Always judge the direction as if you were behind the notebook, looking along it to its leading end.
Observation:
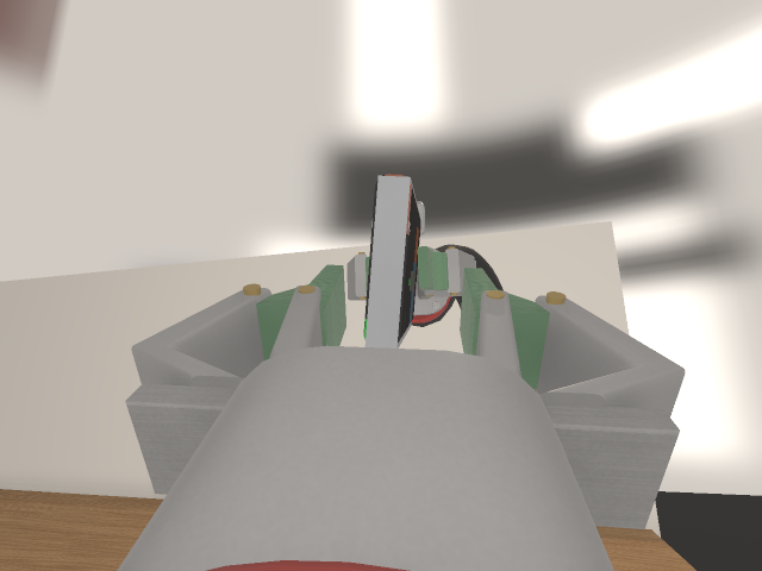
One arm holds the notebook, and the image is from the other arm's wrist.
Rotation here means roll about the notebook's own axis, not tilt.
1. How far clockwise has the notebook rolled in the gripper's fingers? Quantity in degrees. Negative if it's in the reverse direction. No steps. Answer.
-7
